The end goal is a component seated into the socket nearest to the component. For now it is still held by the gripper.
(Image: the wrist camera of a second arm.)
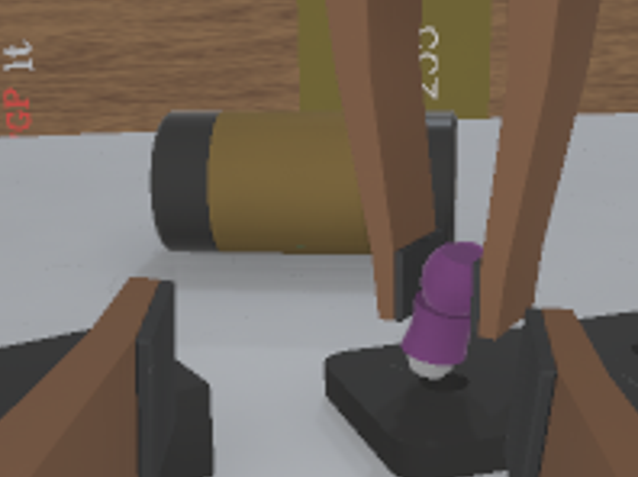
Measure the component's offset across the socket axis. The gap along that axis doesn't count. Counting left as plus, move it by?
-4.3 mm
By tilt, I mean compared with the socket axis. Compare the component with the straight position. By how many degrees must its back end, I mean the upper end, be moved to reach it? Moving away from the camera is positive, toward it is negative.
+9°
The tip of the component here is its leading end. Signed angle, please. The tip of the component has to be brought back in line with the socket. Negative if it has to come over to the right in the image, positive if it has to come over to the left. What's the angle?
-15°
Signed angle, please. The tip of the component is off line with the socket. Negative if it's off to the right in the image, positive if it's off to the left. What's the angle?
15°
